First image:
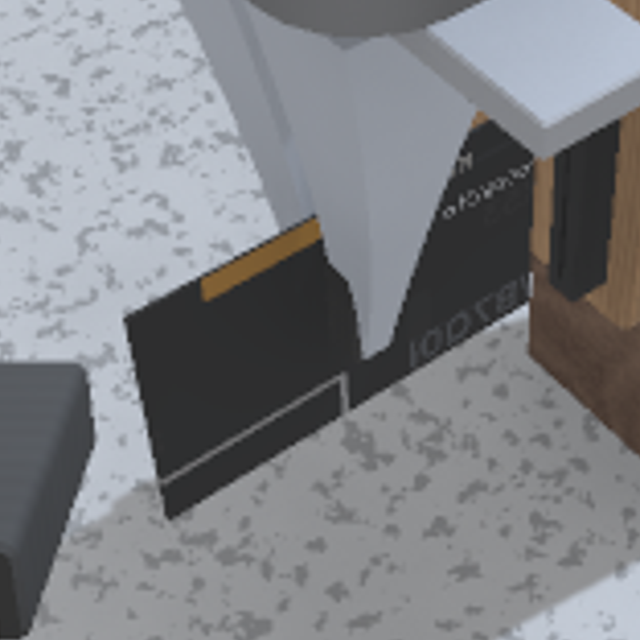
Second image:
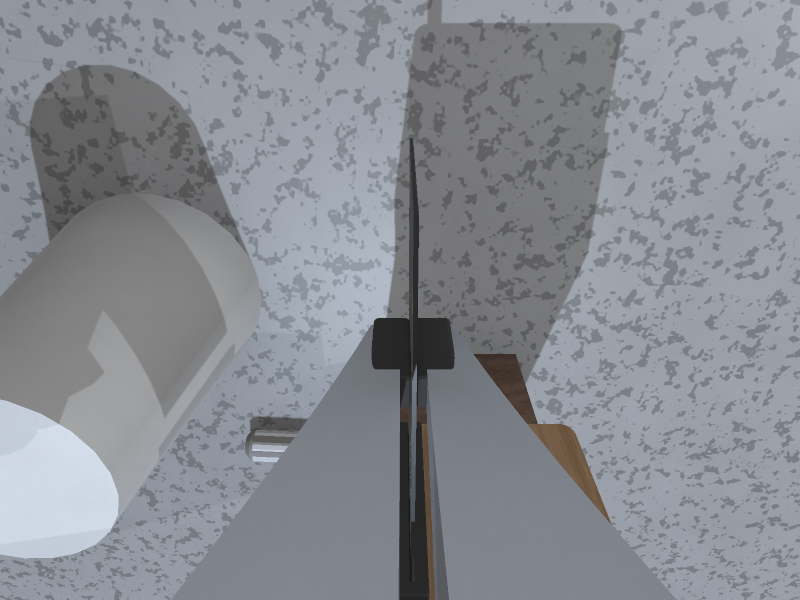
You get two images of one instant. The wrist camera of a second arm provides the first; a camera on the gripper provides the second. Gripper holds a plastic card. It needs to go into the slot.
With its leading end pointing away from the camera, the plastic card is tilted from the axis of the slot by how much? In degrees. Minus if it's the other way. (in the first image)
0
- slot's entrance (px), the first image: (566, 184)
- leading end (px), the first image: (532, 204)
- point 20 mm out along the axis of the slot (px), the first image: (486, 231)
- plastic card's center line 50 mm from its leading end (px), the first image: (319, 327)
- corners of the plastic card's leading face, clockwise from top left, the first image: (535, 99), (539, 102), (529, 297), (526, 294)
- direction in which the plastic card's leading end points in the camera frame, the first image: [0.78, -0.46, 0.43]
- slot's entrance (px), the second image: (410, 493)
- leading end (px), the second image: (410, 472)
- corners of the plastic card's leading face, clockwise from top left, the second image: (408, 411), (411, 411), (414, 553), (410, 553)
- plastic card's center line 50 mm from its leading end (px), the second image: (412, 319)
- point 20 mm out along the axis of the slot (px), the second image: (411, 441)
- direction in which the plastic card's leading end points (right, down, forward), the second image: [0.00, 0.87, 0.49]
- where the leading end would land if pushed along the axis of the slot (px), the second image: (410, 493)
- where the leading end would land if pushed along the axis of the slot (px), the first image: (566, 184)
